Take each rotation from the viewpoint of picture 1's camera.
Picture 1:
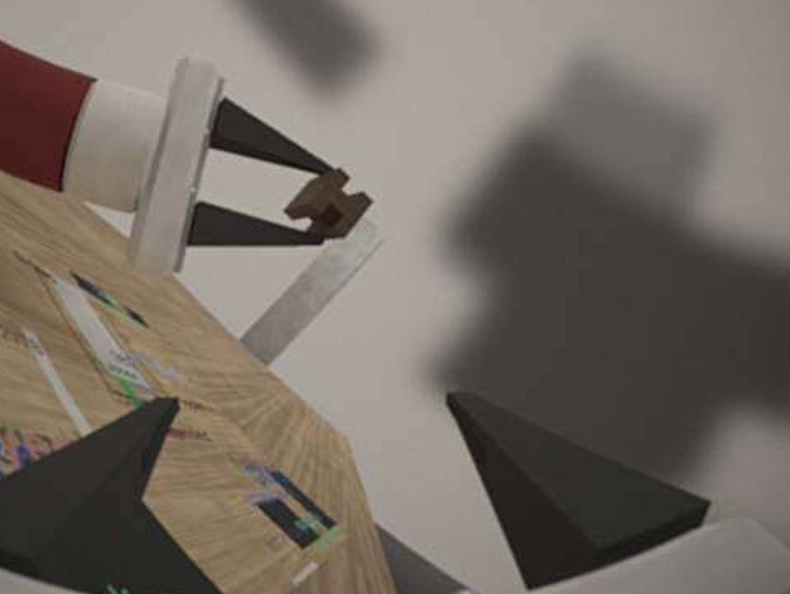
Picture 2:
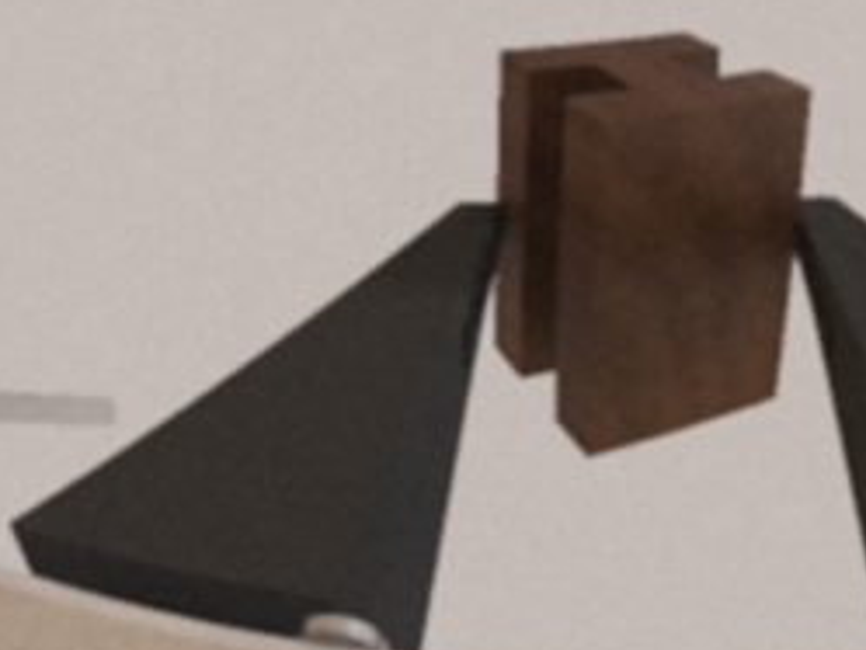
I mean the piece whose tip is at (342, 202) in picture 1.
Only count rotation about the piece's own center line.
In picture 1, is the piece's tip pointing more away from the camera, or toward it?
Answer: Toward

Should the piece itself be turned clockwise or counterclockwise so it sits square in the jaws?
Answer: Counterclockwise
